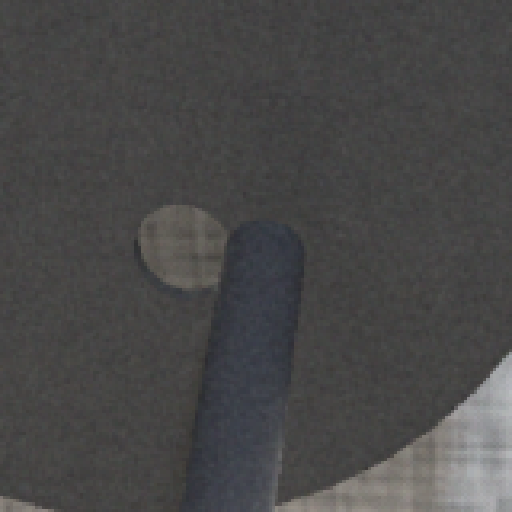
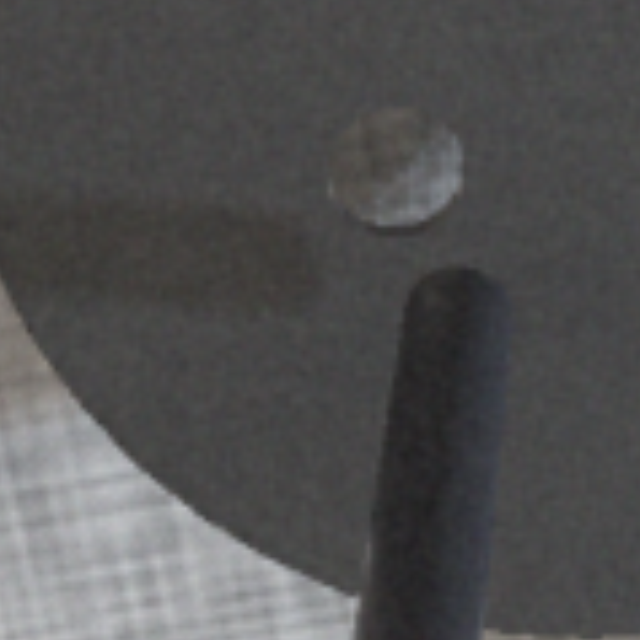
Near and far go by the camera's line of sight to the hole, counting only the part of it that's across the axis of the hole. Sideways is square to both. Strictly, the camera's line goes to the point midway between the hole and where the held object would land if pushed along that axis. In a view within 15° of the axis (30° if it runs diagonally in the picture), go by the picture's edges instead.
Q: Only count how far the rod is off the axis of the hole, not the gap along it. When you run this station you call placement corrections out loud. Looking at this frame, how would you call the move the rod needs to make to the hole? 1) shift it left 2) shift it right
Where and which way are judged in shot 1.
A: 1
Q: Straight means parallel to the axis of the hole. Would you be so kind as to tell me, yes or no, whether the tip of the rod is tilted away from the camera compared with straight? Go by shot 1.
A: No
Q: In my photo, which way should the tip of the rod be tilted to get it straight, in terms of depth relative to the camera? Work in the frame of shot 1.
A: Away from the camera
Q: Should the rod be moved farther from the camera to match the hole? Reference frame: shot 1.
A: Yes
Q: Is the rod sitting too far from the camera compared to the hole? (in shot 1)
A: No
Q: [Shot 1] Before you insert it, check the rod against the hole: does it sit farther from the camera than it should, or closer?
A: Closer
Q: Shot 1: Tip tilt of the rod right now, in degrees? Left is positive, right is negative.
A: +7°
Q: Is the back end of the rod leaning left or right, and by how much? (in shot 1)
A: Right, 7°
